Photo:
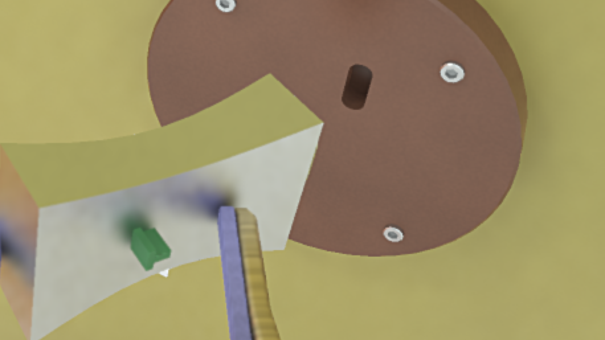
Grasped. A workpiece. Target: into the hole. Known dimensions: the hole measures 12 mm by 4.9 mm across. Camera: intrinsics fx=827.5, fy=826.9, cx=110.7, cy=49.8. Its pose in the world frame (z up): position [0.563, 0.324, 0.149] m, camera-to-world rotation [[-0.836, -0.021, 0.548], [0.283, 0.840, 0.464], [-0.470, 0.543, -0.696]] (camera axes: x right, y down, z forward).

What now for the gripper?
Tilt the workpiece's tail end 34.7 degrees right, pivoting on its leading end. Shift the workpiece 0.003 m right and 0.004 m farther from the camera. Then push it straight in.

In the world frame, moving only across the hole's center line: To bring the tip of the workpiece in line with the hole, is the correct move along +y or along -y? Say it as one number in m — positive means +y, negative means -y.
0.005

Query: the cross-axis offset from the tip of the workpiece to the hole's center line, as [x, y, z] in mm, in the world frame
[-1.1, 5.0, 0.0]

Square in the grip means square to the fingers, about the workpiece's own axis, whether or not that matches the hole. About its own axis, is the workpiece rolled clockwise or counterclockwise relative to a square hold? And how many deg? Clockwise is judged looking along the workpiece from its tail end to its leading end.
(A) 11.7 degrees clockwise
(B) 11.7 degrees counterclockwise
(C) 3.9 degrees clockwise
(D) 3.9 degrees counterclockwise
A

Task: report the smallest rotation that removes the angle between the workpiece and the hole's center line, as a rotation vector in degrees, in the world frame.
[-18, -30, 0]

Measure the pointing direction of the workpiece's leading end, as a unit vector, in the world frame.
[-0.49, 0.29, -0.82]
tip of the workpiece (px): (305, 154)
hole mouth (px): (356, 87)
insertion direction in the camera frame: [0.47, -0.54, 0.70]
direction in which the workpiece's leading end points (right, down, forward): [0.88, -0.19, 0.44]
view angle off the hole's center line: 39.0 degrees
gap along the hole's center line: 0.028 m
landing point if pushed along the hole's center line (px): (347, 67)
